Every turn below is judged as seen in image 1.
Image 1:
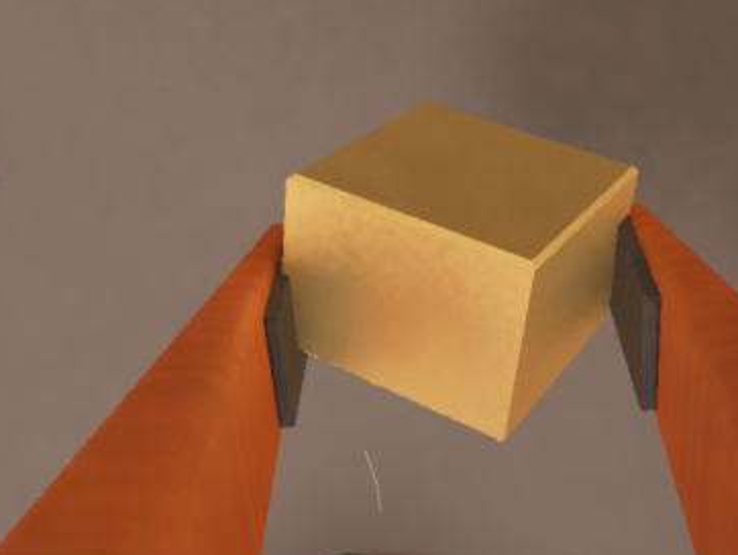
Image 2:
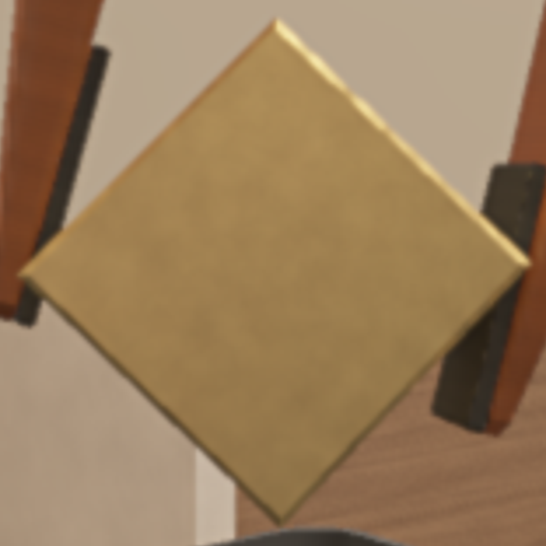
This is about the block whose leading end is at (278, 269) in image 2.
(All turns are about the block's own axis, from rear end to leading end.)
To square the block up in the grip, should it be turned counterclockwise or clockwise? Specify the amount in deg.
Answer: counterclockwise, 30°
